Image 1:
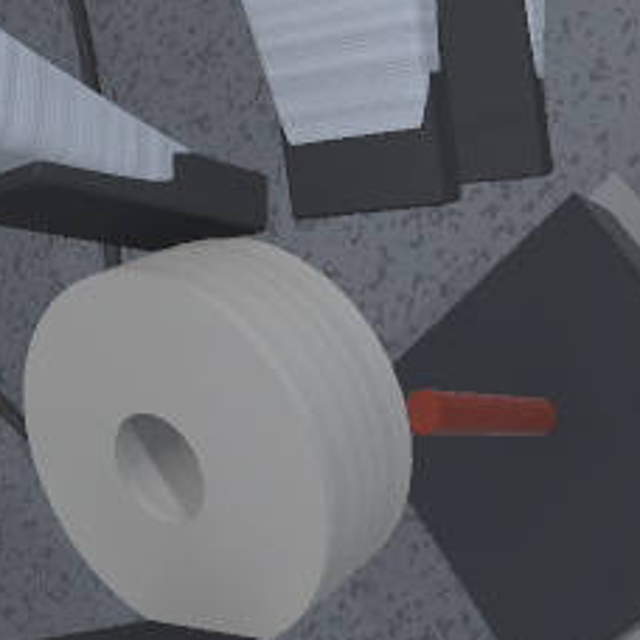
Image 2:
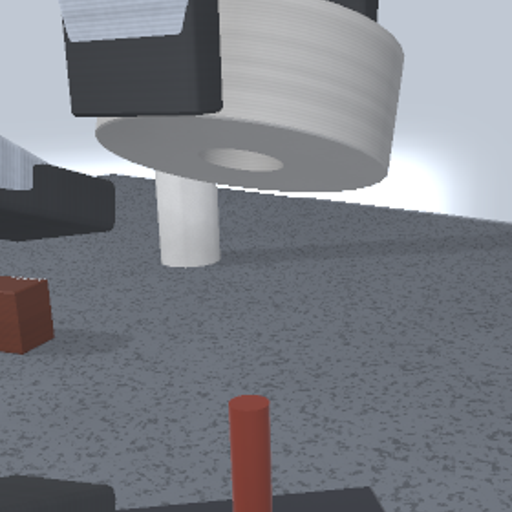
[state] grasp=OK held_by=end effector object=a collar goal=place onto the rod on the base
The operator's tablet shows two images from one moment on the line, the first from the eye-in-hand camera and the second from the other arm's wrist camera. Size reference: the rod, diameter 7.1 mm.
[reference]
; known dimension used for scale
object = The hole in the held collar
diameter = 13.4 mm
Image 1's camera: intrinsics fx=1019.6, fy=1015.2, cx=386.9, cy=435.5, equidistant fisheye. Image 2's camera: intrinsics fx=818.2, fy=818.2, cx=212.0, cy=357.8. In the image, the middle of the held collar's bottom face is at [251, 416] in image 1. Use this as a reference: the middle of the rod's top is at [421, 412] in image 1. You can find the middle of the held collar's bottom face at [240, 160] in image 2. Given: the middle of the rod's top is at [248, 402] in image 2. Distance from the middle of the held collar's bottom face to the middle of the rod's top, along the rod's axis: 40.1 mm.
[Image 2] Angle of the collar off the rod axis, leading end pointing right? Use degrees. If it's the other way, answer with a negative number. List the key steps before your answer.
Leading end at [240, 160]
10 mm back along its center line: [249, 95]
If it were straight, that would be at [238, 92]
The difference has a component of 11.4 px right
At about 6.57 px/mm, that's 11.4 / 6.57 = 1.7 mm
Its back end leans asin(1.7 / 10) = 10° that way, so its leading end points left
Final answer: -10

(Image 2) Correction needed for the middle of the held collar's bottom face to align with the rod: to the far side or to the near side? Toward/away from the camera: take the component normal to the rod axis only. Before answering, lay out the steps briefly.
Image 2: leading end at [240, 160], rod at [248, 402]
Image 1: leading end at [251, 416], rod at [421, 412]
Let g be the gap along the axis, d the offset away from image 2's camera, and s the offset to the right in image 2
s ≈ 0.1 mm
In image 2 it looks 37.4 mm out along the axis: 0.92 g + 0.39 d = 37.4
In image 1 it looks 1.3 mm across the axis (down is positive): 0.84 d + 0.54 s = 1.3
Solving: g = 40.0 mm, d = 1.5 mm
Final answer: Near side

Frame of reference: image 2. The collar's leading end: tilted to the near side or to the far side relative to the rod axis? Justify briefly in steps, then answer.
If it were straight, the collar would be seen about 84° from end-on
It's seen about 102° from end-on
Its back end leans 102 - 84 = 18° to the far side, so its leading end points to the near side
Final answer: Near side

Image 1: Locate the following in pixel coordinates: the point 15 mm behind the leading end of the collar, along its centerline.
[170, 462]

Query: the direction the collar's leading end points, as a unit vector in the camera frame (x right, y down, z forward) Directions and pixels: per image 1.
[0.51, -0.36, 0.78]

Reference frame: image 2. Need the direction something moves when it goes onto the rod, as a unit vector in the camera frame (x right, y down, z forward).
[0.05, 0.94, 0.34]

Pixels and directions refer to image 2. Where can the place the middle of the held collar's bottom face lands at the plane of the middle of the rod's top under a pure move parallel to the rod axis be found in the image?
[249, 399]

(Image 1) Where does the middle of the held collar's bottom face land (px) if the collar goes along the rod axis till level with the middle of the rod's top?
[425, 420]

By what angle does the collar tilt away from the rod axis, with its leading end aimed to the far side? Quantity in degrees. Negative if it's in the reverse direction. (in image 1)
2

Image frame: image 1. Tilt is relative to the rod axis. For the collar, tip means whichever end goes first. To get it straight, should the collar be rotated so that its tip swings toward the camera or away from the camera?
Toward the camera

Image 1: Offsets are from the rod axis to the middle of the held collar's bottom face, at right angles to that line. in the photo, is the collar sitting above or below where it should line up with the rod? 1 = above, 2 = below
2

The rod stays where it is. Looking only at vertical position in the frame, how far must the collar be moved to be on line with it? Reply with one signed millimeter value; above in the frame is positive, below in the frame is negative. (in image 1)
+1.3 mm
